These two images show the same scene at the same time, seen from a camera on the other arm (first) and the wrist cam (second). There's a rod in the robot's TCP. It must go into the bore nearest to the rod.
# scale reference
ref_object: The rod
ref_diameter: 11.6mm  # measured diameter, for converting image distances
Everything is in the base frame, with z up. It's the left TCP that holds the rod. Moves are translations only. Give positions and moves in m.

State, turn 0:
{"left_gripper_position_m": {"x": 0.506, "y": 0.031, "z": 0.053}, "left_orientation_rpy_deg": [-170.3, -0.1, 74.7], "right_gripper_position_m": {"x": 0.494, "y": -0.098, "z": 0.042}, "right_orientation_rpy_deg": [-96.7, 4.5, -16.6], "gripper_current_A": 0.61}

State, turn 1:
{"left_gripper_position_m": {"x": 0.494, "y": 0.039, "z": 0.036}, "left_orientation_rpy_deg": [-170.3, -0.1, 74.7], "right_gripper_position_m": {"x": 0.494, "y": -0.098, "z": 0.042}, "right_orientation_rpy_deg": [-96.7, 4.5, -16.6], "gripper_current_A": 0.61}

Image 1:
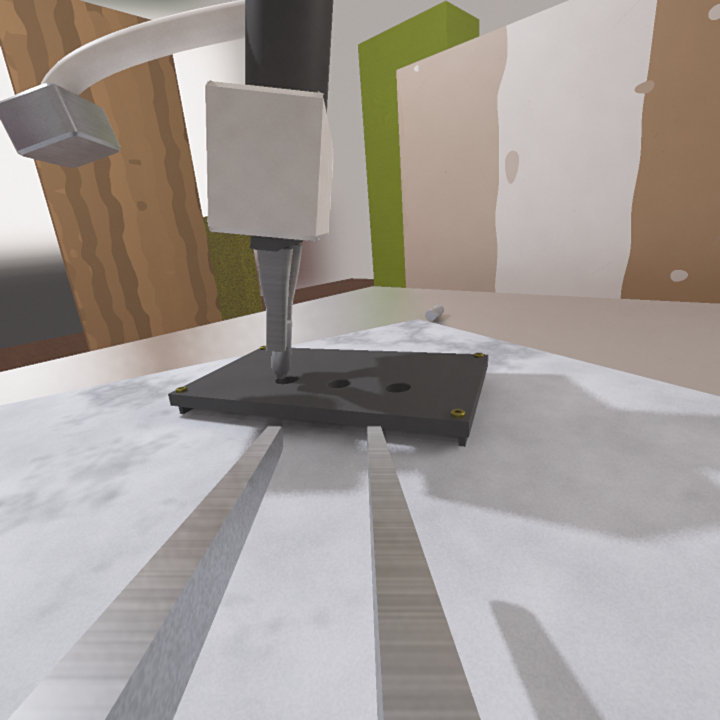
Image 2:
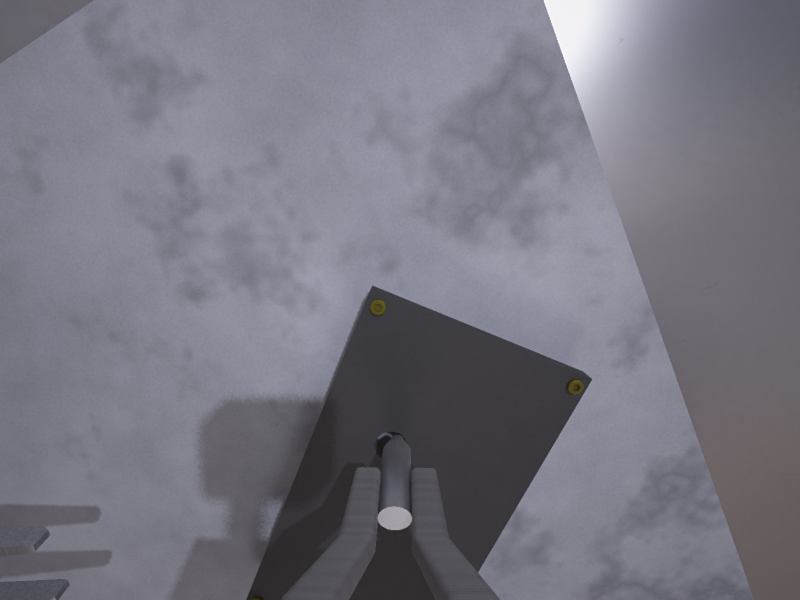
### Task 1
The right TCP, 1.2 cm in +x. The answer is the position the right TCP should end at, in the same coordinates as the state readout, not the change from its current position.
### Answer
{"x": 0.506, "y": -0.098, "z": 0.042}
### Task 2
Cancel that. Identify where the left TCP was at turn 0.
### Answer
{"x": 0.506, "y": 0.031, "z": 0.053}
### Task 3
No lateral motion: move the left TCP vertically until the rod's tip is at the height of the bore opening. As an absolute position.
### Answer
{"x": 0.494, "y": 0.039, "z": 0.035}
